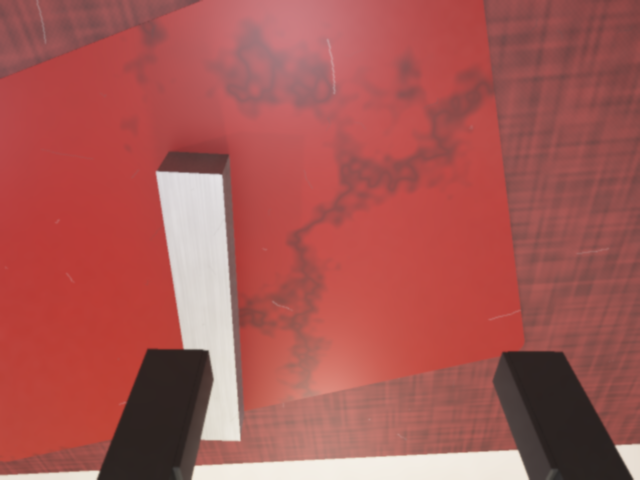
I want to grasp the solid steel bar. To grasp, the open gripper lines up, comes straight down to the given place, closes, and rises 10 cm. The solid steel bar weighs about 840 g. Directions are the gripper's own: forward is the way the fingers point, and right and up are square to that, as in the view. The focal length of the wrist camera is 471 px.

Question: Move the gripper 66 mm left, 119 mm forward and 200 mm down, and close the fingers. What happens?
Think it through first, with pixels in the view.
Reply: Open fingertips: (180, 423) and (274, 424)
Their height above the table: 11 mm
Way in: clear.
The fingers overlap it by 10 mm from their tips.
Width at the pads: 26 mm
Once gripped, the pads press on it head-on.
Weight: about 840 g
Center of mass: (211, 322), 94 mm horizontally from the middle of where it's gripped
That's more twist than the pads can resist.
Answer: It swings in the fingers, since they grip too far from its center of mass.

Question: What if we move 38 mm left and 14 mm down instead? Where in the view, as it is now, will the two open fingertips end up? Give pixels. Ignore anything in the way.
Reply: (55, 404) and (321, 406)

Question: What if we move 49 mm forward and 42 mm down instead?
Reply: (251, 333) and (426, 334)

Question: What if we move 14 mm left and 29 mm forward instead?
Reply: (180, 279) and (412, 281)

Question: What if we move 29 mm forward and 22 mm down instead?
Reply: (238, 337) and (449, 338)

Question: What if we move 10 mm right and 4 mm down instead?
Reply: (259, 376) and (538, 377)

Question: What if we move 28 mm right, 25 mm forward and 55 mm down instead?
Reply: (330, 417) and (518, 418)

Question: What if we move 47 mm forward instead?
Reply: (240, 240) and (447, 242)

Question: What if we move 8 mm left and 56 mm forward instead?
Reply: (220, 223) and (417, 225)
